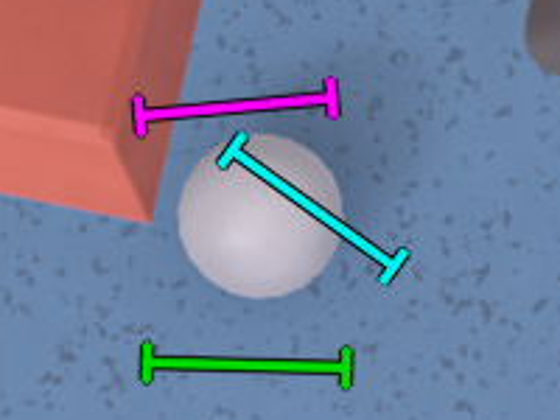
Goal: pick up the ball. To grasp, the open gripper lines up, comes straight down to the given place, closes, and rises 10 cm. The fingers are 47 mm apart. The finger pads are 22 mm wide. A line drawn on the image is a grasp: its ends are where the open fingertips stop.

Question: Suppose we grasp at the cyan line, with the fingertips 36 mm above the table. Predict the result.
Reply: It slips out as the fingers close.
